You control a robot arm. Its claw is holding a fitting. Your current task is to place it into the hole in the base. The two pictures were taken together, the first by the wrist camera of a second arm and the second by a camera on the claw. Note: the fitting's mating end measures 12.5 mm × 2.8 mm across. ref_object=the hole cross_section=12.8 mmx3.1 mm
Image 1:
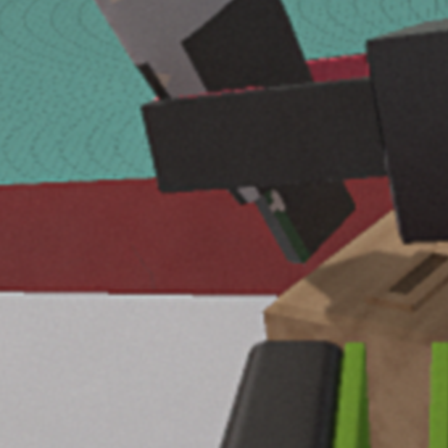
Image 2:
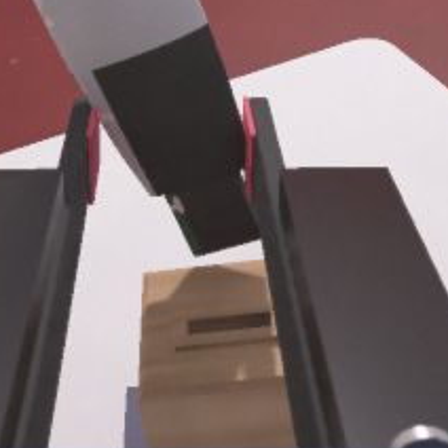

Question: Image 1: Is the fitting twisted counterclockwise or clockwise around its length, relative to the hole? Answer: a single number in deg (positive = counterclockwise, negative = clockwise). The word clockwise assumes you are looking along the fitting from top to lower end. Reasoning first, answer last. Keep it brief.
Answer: Across its lower end, its midline runs from [297, 263] to [349, 209]
Matched to the hole, that would run from [303, 263] to [343, 208]
So it's rolled about 11° clockwise
Answer: -11

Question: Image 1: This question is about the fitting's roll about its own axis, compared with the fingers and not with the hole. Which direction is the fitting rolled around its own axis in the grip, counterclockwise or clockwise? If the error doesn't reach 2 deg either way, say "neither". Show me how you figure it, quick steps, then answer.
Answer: Across its lower end, its midline runs from [297, 263] to [349, 209]
Square in the fingers, that would run from [306, 263] to [340, 209]
So it's rolled about 16° clockwise
Answer: Clockwise

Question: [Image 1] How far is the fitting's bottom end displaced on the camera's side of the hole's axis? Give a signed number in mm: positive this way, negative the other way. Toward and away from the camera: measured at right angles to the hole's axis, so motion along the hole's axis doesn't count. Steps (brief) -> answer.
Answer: Image 1: lower end at [323, 235], hole at [420, 273]
Image 2: lower end at [230, 244], hole at [229, 323]
Let g be the gap along the axis, d the offset away from image 1's camera, and s the offset to the right in image 1
s ≈ -12.5 mm
In image 1 it looks 5.9 mm out along the axis: 0.9 g + 0.43 d + 0.01 s = 5.9
In image 2 it looks 2.4 mm across the axis (right is positive): 0.88 d + 0.47 s = 2.4
Solving: g = 2.2 mm, d = 9.4 mm
Answer: -9.4

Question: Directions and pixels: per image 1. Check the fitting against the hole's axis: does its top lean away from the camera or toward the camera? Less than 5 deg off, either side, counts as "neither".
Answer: Toward

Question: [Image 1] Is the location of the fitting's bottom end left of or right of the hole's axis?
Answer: Left

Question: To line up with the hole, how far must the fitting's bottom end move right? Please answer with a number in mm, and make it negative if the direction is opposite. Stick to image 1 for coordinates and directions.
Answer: +12.5

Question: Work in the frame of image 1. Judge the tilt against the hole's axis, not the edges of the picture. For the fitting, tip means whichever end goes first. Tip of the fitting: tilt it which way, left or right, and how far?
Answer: 20° to the left

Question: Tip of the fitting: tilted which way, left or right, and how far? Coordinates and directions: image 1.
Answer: 20° to the right
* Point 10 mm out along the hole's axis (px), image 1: [415, 203]
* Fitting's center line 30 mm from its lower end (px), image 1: [221, 48]
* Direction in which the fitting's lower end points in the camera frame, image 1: [0.37, 0.71, 0.61]
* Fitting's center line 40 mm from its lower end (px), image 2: [126, 23]
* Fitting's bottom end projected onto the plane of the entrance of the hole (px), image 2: [232, 254]
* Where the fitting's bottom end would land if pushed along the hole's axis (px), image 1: [325, 250]

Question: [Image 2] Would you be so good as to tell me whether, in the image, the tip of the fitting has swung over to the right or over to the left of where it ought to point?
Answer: It has swung 15° over to the right.

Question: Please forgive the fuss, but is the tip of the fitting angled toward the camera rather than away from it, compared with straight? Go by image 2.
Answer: Yes

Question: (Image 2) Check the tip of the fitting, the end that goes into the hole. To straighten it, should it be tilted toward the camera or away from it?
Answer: Away from it
